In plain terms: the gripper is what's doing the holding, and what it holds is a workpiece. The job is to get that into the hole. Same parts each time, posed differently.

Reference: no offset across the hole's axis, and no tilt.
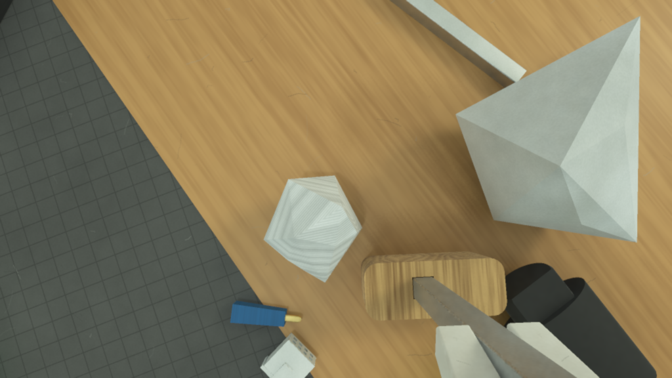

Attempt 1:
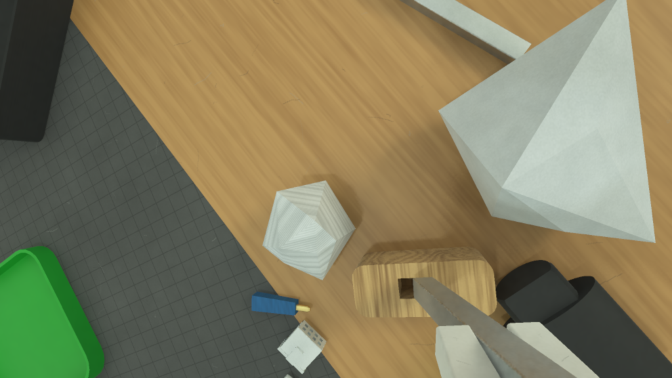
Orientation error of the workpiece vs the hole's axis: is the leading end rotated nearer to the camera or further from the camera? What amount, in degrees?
7° further
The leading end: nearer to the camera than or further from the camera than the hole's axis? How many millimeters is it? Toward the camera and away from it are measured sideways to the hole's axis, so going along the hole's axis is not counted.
2.0 mm nearer
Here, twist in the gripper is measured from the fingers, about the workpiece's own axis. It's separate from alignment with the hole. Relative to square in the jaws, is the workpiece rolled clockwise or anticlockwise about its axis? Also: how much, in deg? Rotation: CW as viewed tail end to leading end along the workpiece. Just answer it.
0°
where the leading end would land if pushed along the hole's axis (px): (423, 285)

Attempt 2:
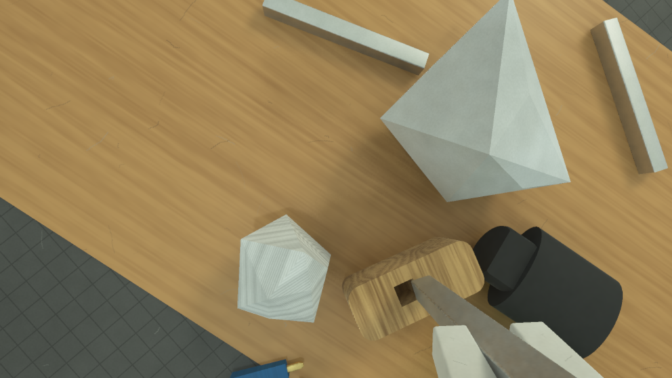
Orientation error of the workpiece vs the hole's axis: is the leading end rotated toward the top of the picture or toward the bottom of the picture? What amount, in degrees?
0°
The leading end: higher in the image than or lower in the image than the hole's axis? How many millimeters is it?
2.9 mm higher
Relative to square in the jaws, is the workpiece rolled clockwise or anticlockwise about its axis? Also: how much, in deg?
15° anticlockwise
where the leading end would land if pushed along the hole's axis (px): (421, 286)

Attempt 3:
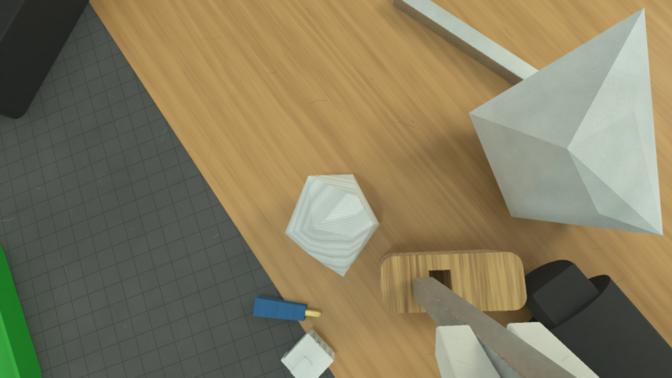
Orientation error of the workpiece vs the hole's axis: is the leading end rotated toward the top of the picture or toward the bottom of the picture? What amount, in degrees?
4° up
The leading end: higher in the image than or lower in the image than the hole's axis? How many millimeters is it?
3.0 mm lower
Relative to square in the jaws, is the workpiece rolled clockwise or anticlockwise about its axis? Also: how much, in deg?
0°
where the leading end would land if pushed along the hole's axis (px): (422, 287)

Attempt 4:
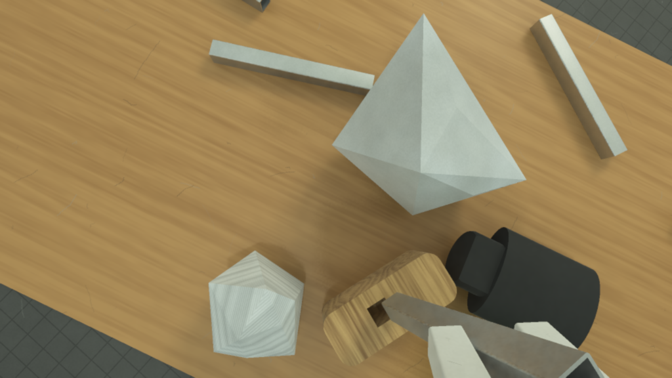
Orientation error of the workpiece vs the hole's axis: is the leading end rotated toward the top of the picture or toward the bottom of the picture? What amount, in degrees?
4° down
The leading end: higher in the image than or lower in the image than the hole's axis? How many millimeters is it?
4.1 mm higher
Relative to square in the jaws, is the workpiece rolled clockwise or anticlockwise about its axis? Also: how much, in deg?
28° anticlockwise
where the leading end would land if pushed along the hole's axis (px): (391, 303)

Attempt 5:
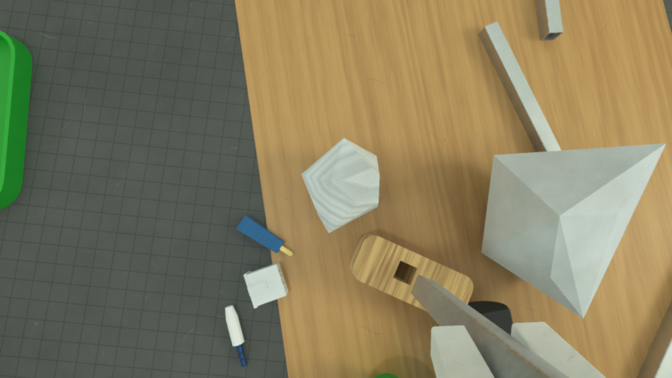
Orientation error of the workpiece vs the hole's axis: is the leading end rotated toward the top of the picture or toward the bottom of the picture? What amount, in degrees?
1° up
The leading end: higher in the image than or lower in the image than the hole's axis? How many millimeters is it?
2.9 mm lower
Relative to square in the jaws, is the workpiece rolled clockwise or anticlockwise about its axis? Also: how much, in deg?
26° clockwise
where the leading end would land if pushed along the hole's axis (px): (409, 278)
